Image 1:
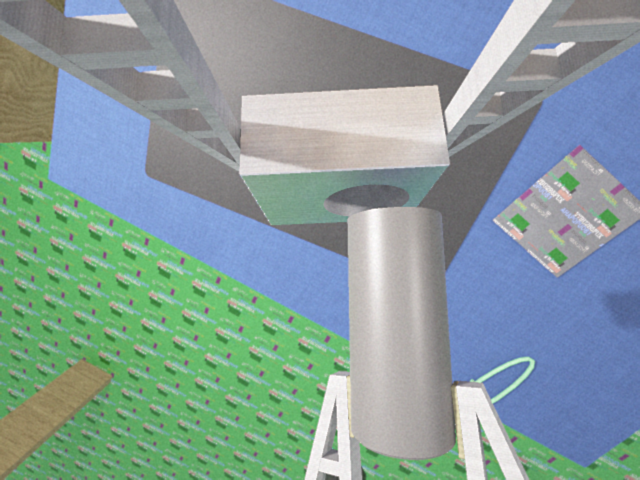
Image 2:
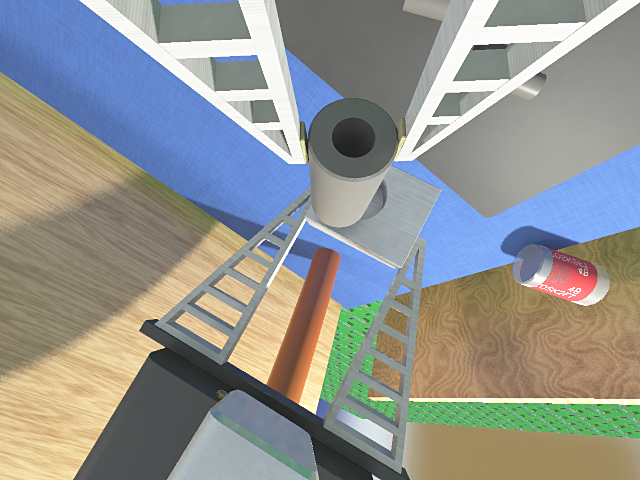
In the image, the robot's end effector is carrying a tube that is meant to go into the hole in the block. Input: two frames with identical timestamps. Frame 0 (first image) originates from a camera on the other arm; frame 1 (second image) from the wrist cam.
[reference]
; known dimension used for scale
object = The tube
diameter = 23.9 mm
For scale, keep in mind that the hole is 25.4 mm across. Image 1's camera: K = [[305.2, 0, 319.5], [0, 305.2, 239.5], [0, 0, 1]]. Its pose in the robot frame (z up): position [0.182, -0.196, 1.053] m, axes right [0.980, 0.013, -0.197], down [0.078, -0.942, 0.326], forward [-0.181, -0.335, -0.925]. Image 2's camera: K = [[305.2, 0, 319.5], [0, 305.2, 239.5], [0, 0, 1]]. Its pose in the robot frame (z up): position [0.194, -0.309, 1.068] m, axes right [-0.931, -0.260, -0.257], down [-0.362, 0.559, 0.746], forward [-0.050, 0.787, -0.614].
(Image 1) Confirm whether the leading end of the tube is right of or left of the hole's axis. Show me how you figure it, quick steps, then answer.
Tip at [393, 218], hole at [365, 202]
Gap along the axis ≈ 8.4 mm
Pushed straight in, it lands at [390, 189]
Its miss has a component of 25.3 px right
Scale that way ≈ 3.57 px/mm
Offset = 25.3 / 3.57 = 7.1 mm
Answer: right
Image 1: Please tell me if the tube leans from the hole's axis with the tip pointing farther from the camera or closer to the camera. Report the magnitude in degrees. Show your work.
If it were straight, the tube would be seen about 72° from end-on
It's seen about 78° from end-on
Its tail end leans 78 - 72 = 6° farther from the camera, so its tip points closer to the camera
Answer: closer, 6 degrees
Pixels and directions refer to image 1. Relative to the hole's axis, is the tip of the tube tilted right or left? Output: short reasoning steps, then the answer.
Tip at [393, 218]
50 mm back along its center line: [401, 423]
If it were straight, that would be at [414, 431]
The difference has a component of 12.5 px left
At about 4.48 px/mm, that's 12.5 / 4.48 = 2.8 mm
Its tail end leans asin(2.8 / 50) = 3° that way, so its tip points right
Answer: right
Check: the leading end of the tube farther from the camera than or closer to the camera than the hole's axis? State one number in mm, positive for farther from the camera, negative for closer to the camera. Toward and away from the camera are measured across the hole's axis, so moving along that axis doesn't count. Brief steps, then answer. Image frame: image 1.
Image 1: tip at [393, 218], hole at [365, 202]
Image 2: tip at [339, 200], hole at [359, 192]
Let g be the gap along the axis, d the offset away from image 1's camera, and s the offset to the right in image 1
s ≈ 7.1 mm
In image 1 it looks 4.9 mm out along the axis: 0.93 g + 0.36 d - 0.01 s = 4.9
In image 2 it looks -4.8 mm out along the axis: 0.27 g + 0.96 d + 0.09 s = -4.8
Solving: g = 8.5 mm, d = -8.0 mm
Answer: -8.0
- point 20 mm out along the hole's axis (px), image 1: [371, 268]
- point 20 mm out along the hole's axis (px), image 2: [362, 178]
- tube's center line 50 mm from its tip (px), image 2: [352, 141]
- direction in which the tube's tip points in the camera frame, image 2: [-0.01, 0.18, 0.98]
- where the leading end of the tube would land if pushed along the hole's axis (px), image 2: [339, 204]
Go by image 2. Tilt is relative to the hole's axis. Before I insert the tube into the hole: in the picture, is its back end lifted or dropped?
Lifted
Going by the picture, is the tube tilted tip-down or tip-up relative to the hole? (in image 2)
tip-down
